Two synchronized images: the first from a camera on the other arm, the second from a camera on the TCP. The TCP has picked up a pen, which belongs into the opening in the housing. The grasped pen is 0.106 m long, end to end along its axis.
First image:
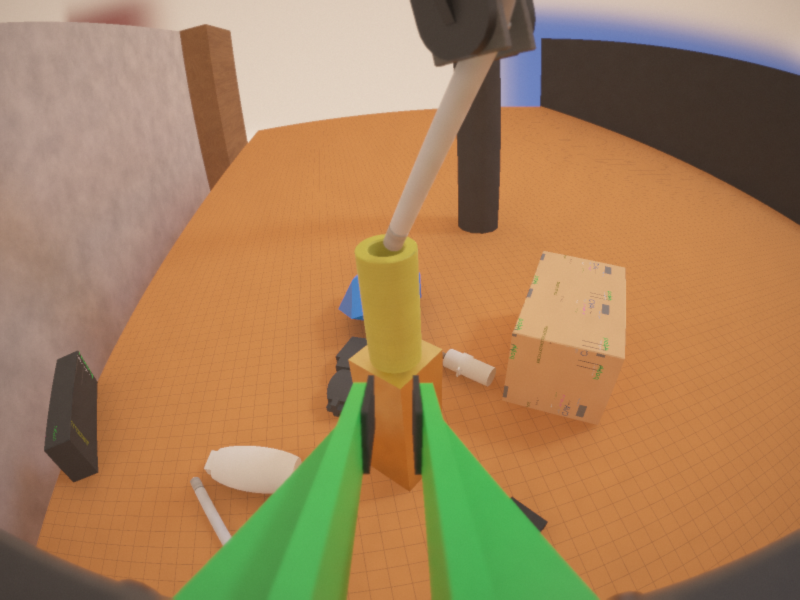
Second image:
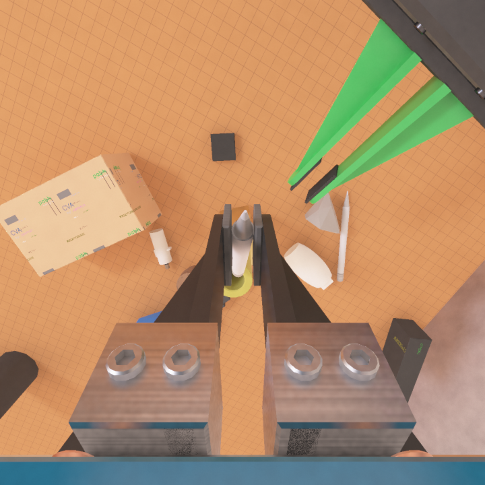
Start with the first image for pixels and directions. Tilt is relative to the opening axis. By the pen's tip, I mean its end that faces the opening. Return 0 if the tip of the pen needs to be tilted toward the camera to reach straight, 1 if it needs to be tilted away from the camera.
0
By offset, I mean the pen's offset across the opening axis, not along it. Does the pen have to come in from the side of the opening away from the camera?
No
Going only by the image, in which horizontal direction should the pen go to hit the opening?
Leftward
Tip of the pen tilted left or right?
Left
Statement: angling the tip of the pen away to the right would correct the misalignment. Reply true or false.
true
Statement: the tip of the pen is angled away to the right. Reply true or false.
false
